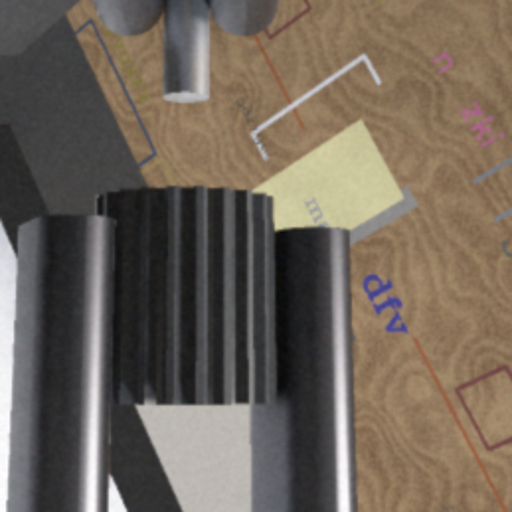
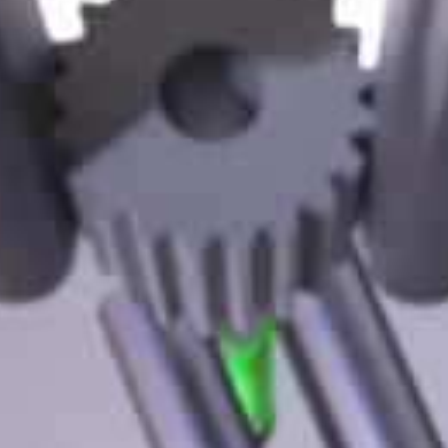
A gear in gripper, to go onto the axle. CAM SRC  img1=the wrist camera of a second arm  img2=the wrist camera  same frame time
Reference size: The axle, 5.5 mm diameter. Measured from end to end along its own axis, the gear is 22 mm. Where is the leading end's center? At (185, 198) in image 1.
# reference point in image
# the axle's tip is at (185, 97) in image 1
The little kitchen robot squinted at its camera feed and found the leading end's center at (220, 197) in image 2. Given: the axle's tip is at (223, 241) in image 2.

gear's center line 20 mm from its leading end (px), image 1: (183, 379)
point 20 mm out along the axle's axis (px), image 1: (184, 269)
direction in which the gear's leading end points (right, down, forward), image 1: [0.00, -0.97, 0.26]
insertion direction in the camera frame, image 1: [0.00, -0.97, 0.26]
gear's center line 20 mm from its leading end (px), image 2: (212, 106)
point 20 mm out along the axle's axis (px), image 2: (217, 163)
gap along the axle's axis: 11.9 mm
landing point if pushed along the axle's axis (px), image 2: (223, 241)
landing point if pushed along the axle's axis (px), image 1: (185, 97)

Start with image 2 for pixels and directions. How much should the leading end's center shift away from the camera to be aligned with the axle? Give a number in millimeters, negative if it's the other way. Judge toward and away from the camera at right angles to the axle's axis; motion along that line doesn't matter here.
0.0

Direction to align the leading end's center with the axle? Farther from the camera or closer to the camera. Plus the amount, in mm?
0.0 mm

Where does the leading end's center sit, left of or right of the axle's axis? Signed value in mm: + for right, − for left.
0.0

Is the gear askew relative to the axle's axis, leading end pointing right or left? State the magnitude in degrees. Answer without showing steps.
0°

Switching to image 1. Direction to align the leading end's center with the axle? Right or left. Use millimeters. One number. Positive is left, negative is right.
0.0

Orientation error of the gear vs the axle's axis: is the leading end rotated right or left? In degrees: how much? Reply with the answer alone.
0°
